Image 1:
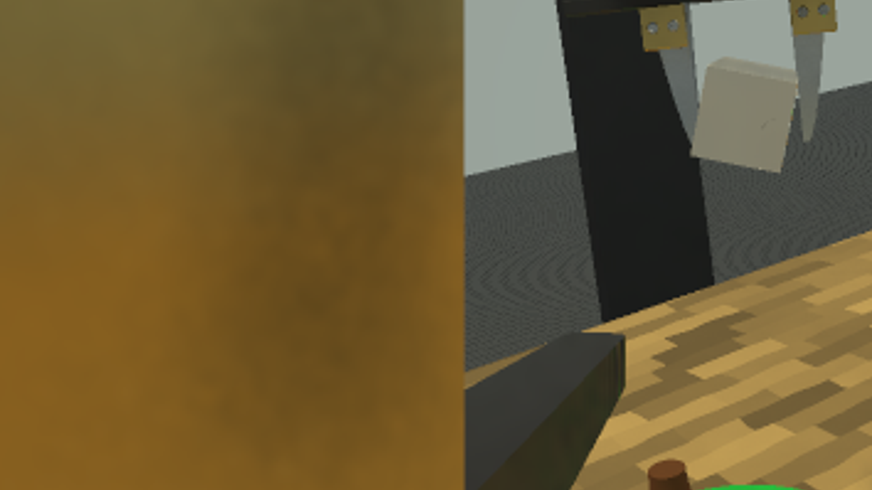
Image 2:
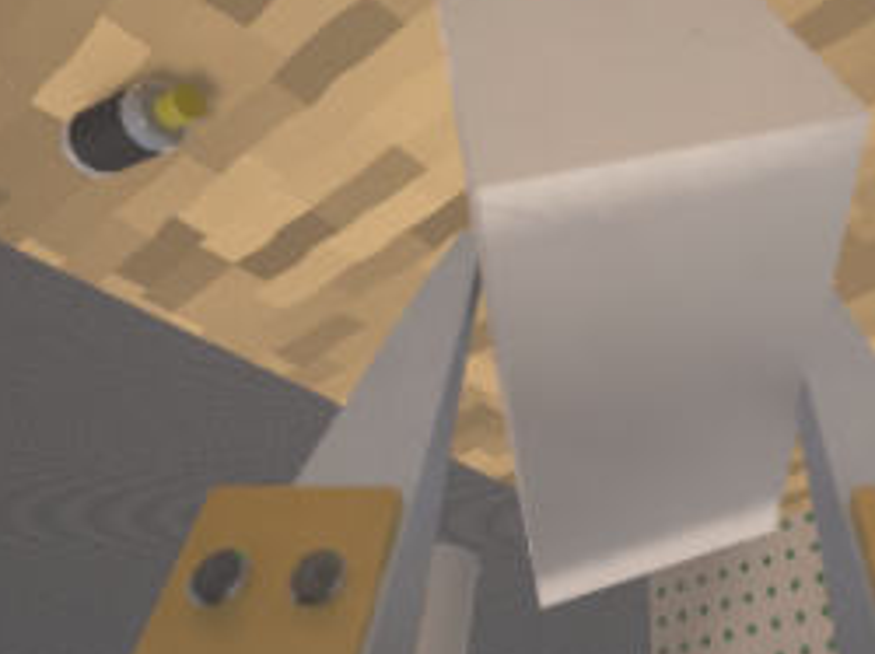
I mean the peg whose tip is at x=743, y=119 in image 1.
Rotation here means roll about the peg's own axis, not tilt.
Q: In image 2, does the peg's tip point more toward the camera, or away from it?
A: away
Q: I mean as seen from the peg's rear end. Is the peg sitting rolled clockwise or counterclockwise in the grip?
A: counterclockwise
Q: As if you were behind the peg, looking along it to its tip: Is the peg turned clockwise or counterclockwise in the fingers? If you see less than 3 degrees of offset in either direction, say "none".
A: counterclockwise
